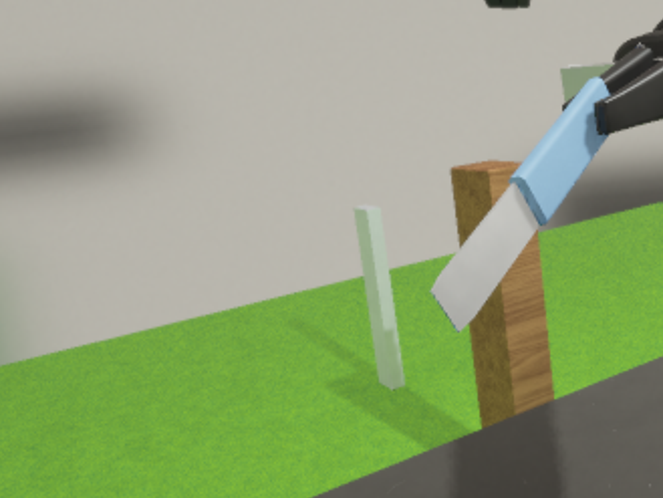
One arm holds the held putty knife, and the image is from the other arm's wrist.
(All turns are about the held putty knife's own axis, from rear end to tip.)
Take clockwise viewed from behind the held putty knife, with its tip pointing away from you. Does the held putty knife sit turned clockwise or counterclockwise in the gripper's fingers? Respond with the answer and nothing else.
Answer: clockwise
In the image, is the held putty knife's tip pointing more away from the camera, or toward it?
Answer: toward
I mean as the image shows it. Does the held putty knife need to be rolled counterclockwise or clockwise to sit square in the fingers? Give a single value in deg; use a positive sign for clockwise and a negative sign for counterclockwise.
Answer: 8
